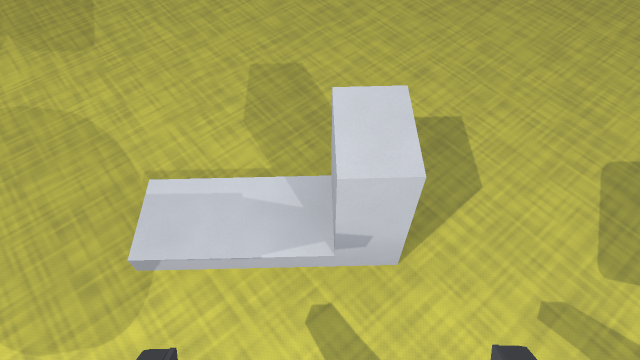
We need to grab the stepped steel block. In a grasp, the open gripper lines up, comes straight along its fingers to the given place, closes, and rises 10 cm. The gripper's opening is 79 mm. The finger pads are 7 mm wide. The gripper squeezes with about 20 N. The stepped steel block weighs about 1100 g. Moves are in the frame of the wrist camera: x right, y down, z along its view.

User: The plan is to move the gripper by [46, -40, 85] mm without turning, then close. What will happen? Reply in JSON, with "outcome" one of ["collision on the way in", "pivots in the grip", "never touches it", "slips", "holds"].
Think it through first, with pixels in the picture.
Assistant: Open fingertips: [340, 190] and [513, 188]
Their height above the table: 25 mm
Way in: a finger hits the stepped steel block at [341, 209].
Answer: {"outcome": "collision on the way in"}

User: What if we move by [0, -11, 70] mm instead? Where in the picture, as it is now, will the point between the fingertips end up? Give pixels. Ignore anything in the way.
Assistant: [328, 259]

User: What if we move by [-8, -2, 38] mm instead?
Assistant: [307, 304]

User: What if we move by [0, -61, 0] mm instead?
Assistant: [333, 116]

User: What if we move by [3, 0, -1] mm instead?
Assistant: [346, 357]

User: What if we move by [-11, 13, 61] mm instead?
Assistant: [302, 324]
